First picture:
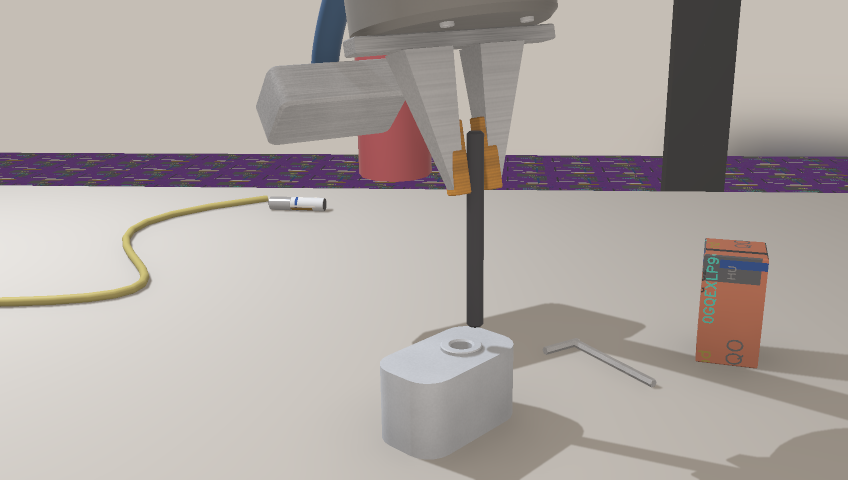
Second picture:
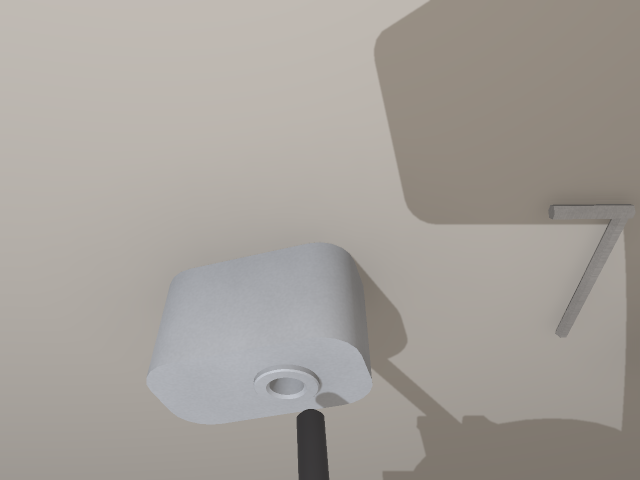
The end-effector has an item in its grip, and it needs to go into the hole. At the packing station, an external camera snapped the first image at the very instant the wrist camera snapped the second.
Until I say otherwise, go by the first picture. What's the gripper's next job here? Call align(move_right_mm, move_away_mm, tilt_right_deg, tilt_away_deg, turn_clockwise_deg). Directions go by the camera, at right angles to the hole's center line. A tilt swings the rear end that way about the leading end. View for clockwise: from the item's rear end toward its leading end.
align(-5.3, -2.6, 0, -6, 0)
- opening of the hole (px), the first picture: [461, 343]
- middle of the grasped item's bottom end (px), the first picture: [474, 326]
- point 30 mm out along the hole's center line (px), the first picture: [461, 270]
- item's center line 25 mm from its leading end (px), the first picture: [475, 263]
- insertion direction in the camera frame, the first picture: [0.01, 0.96, 0.28]
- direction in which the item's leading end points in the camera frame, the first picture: [0.01, 0.98, 0.19]
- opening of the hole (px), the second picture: [286, 388]
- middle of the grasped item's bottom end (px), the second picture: [310, 414]
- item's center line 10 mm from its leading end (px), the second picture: [312, 454]
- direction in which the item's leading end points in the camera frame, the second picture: [-0.06, -0.62, 0.78]
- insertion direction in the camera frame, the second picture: [-0.01, -0.69, 0.73]
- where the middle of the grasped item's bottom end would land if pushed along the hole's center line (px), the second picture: [310, 390]
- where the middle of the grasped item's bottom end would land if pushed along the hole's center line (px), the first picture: [474, 341]
